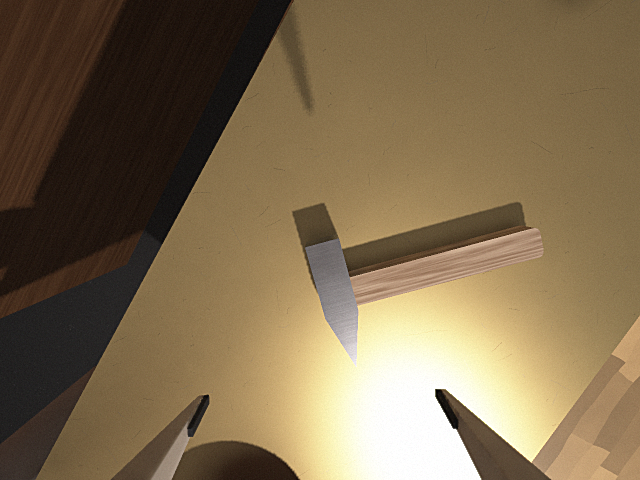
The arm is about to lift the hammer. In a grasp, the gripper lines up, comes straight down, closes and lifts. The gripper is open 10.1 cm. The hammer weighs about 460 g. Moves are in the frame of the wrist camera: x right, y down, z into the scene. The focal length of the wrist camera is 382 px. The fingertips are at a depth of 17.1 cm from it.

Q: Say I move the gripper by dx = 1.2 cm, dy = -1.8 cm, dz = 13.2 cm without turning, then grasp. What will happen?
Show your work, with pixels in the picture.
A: Open fingertips: [273, 306] and [399, 303]
Their height above the table: 1.0 cm
Way in: clear.
The fingers overlap it by 1.6 cm from their tips.
Width at the pads: 2.6 cm
Once gripped, the pads press on it about 5° from head-on.
Weight: about 460 g
Center of mass: [344, 287], 1.5 cm horizontally from the middle of where it's gripped
The pads can hold that.
Answer: It's held firmly, and lifts cleanly.
